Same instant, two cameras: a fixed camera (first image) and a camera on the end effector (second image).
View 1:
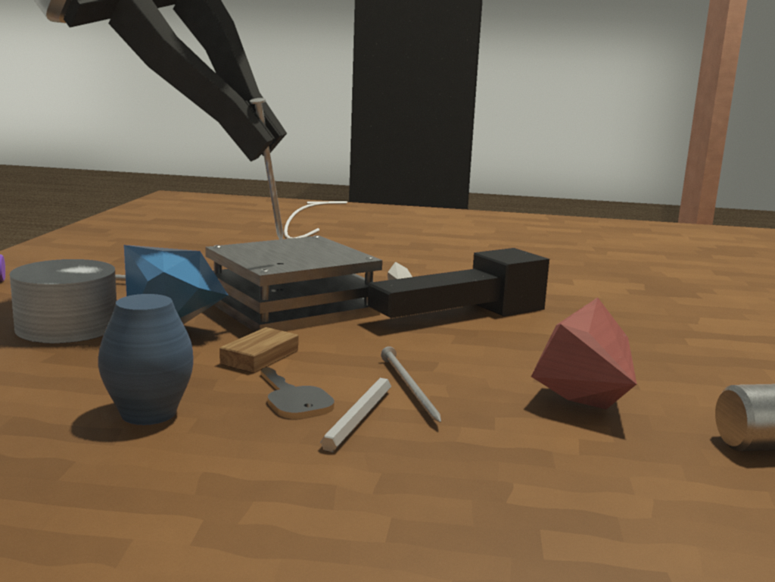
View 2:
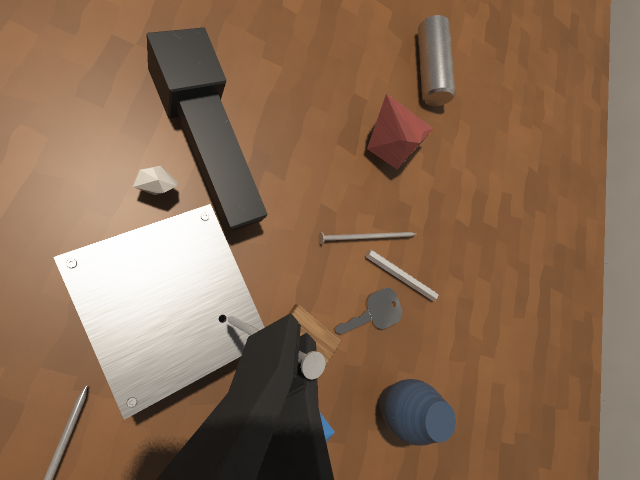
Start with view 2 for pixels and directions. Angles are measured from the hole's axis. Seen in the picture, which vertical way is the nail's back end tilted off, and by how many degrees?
Down, 9°
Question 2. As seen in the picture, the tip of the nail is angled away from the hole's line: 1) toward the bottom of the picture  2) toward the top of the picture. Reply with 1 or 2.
2
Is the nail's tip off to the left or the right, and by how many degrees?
The left, 9°
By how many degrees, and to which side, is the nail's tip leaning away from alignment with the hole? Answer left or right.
9 degrees, left
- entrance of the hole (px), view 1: [280, 263]
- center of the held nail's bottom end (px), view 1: [281, 242]
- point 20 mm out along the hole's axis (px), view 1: [280, 229]
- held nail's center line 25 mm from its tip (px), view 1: [274, 201]
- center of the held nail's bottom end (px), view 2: [227, 317]
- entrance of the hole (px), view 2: [222, 318]
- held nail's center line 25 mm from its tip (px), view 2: [246, 328]
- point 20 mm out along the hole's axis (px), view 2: [229, 319]
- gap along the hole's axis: 12 mm
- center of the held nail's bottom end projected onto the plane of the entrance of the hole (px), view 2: [223, 317]
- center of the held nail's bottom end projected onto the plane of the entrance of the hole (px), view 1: [281, 264]
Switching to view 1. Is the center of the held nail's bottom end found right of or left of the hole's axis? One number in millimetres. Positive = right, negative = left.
1
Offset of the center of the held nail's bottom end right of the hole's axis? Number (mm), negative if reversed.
1
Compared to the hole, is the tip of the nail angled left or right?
Right.
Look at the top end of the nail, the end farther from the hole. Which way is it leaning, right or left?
Left
